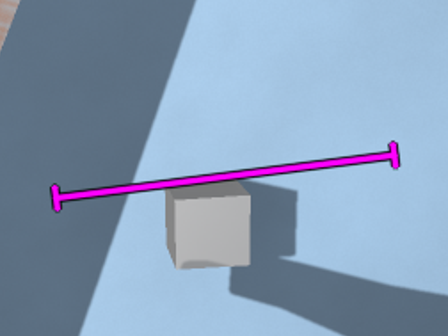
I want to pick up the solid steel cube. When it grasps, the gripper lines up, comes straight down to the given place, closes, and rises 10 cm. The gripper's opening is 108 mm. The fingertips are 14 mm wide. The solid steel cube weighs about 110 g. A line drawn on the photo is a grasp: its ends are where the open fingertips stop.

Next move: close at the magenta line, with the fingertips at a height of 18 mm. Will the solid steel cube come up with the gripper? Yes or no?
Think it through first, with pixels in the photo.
Open fingertips: (56, 198) and (394, 155)
Way in: clear.
The fingers overlap it by 6 mm from their tips.
They meet a corner or a slope.
That's too steep for friction to hold.
Answer: No
